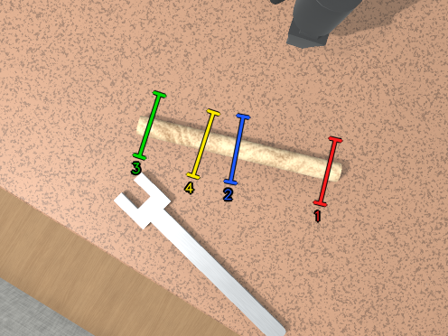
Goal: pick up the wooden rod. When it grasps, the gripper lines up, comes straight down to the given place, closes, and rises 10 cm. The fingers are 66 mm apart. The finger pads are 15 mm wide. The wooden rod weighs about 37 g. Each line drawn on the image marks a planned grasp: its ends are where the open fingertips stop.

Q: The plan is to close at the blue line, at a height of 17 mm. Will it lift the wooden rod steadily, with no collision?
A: No.
